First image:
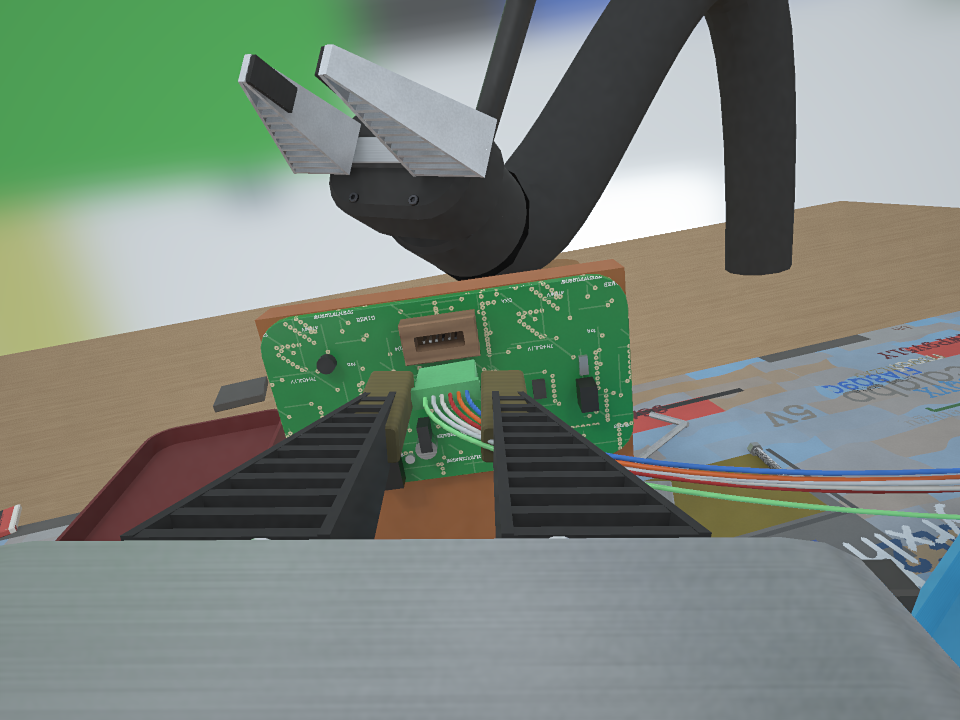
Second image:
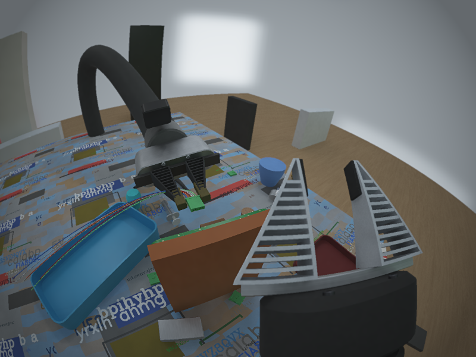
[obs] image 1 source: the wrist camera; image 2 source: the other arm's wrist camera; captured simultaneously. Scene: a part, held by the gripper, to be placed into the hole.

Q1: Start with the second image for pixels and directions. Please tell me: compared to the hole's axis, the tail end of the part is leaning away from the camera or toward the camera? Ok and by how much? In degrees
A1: Toward, 3 degrees
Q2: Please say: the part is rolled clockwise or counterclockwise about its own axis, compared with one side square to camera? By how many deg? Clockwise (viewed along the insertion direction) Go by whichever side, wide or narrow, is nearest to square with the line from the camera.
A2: Counterclockwise, 21 degrees
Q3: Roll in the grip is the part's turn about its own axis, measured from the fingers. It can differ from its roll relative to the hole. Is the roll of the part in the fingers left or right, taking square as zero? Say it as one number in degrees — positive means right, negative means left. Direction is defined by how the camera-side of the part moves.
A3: 9
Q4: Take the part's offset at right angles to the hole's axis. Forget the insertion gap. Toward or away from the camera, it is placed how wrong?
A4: Too much toward the camera
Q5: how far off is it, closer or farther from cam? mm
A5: closer, 1.1 mm
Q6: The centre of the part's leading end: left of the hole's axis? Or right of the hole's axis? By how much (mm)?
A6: Left, 3.5 mm
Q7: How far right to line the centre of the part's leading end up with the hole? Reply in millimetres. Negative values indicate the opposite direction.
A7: 3.5
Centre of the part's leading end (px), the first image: (448, 371)
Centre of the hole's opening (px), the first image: (439, 341)
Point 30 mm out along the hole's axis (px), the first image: (433, 378)
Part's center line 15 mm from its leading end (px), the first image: (446, 392)
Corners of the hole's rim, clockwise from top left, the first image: (413, 337), (463, 330), (465, 345), (416, 352)
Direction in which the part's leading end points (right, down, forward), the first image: [-0.02, -0.31, 0.95]
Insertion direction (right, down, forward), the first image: [-0.02, -0.35, 0.94]
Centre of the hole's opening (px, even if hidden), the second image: (211, 225)
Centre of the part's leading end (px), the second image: (198, 209)
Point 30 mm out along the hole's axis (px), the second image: (199, 205)
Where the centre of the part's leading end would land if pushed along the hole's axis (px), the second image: (207, 227)
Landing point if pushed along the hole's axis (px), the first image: (451, 340)
